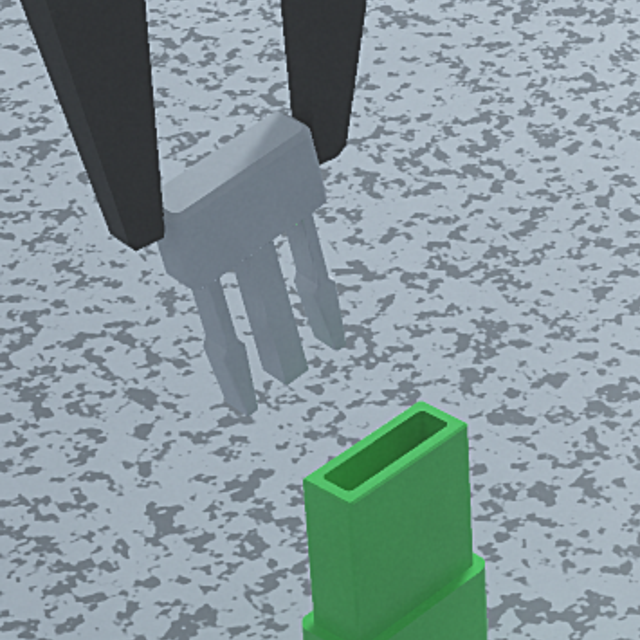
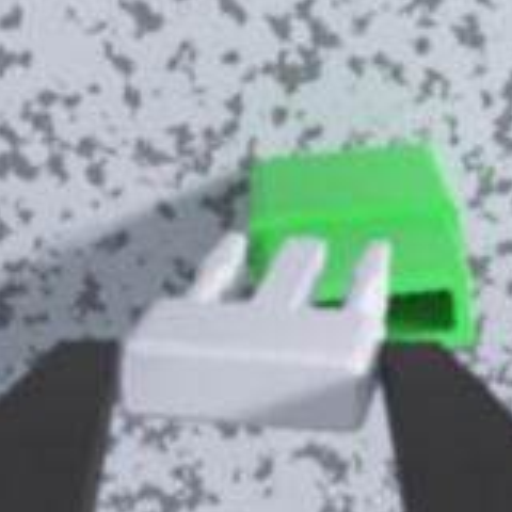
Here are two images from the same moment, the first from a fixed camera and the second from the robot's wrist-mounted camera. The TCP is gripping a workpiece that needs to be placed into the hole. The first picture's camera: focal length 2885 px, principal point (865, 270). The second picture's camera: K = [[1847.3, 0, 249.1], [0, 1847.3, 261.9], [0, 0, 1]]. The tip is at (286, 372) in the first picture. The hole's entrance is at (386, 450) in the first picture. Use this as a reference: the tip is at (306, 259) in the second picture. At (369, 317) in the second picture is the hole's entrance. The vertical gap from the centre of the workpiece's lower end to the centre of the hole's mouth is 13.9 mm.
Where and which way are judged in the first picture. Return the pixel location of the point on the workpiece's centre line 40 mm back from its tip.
(233, 183)

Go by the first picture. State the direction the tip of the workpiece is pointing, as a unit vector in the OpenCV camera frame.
[0.07, 0.73, 0.68]

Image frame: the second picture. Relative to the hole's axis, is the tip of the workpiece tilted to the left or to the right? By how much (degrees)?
Right, 11.1°

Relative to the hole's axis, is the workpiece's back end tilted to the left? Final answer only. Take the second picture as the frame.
Yes

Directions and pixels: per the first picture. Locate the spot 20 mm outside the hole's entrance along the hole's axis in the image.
(380, 349)

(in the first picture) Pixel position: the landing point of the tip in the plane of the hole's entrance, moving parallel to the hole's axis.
(292, 441)

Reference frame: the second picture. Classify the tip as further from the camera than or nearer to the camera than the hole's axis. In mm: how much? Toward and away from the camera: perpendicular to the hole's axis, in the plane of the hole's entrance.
Nearer, 13.8 mm

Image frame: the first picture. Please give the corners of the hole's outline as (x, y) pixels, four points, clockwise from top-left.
(320, 477), (421, 409), (450, 423), (349, 492)

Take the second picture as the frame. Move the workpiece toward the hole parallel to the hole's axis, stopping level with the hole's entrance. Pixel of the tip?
(303, 229)

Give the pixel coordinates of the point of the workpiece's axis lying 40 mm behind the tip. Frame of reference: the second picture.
(246, 374)

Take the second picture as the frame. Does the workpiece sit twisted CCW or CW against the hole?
It sits twisted 6.0° CW.

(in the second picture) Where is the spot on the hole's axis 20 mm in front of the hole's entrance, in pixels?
(379, 368)

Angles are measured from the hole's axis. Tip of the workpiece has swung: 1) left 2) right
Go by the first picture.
2

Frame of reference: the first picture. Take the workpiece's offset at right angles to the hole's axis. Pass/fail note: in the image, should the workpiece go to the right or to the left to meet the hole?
To the right

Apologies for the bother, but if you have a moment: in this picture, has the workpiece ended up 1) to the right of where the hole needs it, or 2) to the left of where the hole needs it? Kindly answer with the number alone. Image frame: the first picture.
2
